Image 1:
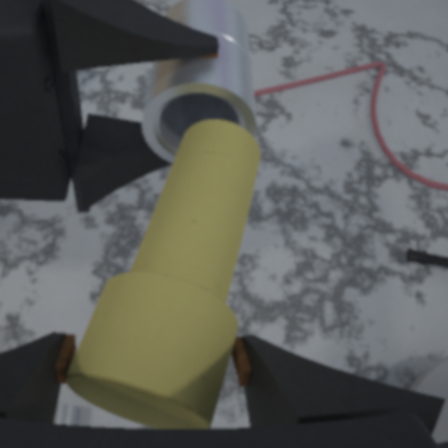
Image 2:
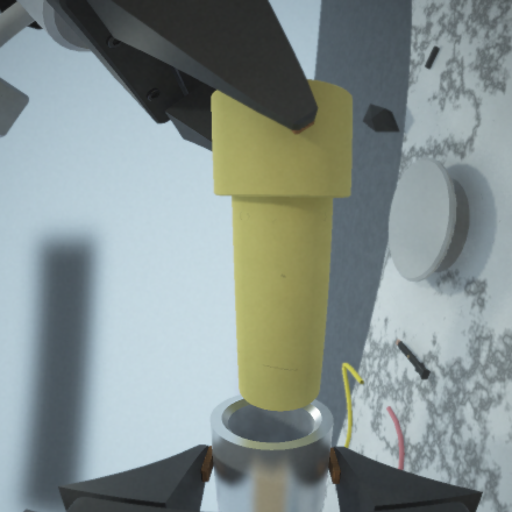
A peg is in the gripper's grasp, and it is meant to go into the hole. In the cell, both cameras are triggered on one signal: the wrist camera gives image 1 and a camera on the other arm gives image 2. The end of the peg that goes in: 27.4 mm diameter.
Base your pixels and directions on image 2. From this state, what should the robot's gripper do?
Tilt the peg's tail end 11 deg to the far side, pivoting on its leading end. Move the peg 2 mm left and 8 mm to the near side. Then push it straight in.
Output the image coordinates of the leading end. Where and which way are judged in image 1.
x=220, y=151
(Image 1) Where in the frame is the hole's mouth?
x=199, y=129
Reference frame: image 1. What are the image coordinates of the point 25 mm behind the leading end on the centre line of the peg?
x=204, y=205
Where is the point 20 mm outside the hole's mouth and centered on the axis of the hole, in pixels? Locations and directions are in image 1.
x=196, y=171
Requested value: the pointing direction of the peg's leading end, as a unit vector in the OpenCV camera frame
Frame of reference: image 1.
[0.33, -0.74, 0.59]
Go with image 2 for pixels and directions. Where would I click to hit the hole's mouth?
x=271, y=415
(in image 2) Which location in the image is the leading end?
x=279, y=385
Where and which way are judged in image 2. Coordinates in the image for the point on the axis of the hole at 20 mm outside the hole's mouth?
x=272, y=357
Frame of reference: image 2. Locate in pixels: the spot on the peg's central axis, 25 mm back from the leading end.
x=280, y=317
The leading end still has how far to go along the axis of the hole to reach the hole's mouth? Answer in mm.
7 mm
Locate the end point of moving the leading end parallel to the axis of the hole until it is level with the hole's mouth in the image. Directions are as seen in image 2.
x=278, y=405
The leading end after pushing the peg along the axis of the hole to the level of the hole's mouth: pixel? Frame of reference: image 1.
x=221, y=136
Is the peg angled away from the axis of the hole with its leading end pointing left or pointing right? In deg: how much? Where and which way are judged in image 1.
11 deg right
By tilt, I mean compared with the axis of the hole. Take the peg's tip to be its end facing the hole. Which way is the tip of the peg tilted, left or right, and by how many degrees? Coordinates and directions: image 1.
Right, 11 degrees
